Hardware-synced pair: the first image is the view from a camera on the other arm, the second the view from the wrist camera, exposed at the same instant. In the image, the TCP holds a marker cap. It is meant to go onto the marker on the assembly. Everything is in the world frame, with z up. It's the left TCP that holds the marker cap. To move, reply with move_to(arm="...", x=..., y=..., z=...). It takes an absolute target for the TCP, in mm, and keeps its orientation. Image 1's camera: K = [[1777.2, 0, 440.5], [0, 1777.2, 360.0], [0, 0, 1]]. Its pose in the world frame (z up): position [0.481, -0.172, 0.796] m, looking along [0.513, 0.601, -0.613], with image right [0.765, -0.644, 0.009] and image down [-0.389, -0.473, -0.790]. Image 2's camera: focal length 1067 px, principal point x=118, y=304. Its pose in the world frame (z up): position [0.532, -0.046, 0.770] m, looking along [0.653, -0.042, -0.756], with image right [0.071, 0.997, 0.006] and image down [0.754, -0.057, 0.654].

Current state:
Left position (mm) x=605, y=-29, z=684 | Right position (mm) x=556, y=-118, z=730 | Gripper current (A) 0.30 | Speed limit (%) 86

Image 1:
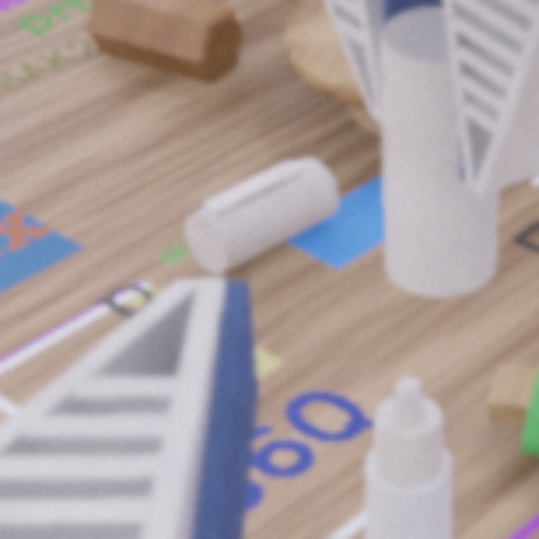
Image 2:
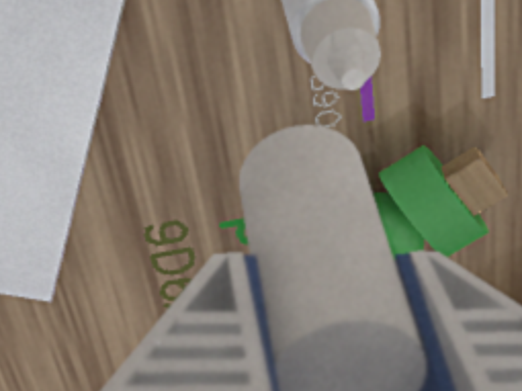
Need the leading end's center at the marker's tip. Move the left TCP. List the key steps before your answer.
Now at x=605, y=-29, z=684
Move by x=4, y=11, z=-28
x: 605 + 4 = 609
y: -29 + 11 = -18
z: 684 - 28 = 656
Final answer: move_to(arm="left", x=609, y=-18, z=656)
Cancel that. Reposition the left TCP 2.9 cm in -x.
move_to(arm="left", x=576, y=-29, z=684)
